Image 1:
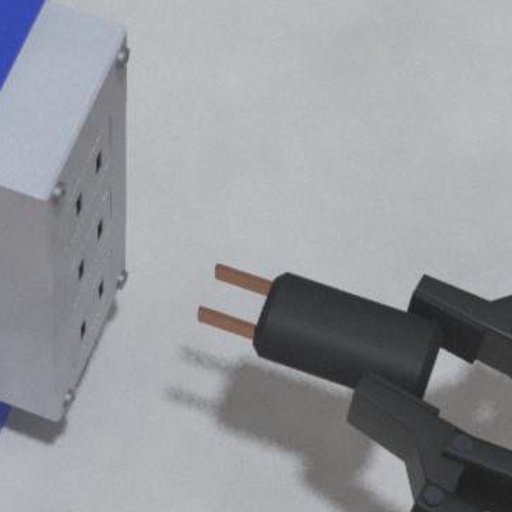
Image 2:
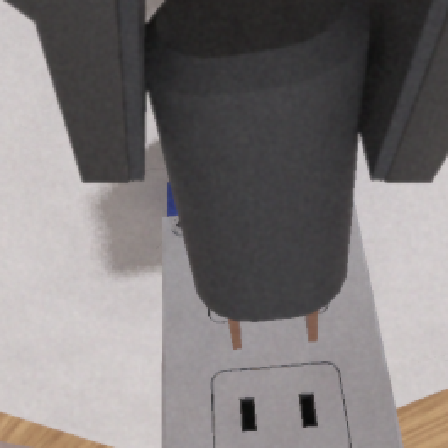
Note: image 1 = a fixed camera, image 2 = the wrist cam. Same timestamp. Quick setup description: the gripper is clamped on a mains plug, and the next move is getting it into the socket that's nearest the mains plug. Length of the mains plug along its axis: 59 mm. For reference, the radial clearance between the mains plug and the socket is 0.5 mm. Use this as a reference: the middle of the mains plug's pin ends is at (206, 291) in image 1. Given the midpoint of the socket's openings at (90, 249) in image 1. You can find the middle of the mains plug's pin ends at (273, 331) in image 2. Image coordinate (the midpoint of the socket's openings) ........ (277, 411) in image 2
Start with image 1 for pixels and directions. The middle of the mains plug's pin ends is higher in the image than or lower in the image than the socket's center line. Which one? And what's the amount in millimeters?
lower, 0.1 mm

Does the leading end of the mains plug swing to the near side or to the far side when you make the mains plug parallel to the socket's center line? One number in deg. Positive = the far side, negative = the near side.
0

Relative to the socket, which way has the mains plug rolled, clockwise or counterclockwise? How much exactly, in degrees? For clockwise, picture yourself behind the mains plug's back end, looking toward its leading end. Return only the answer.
0°
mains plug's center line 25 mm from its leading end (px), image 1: (301, 323)
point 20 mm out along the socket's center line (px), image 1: (163, 275)
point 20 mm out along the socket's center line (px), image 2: (275, 365)
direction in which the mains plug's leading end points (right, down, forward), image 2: [0.18, 0.49, 0.85]
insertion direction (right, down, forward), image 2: [0.16, 0.51, 0.85]
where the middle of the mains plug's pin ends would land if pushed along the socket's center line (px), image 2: (277, 411)
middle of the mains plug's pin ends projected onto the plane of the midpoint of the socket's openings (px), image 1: (90, 249)
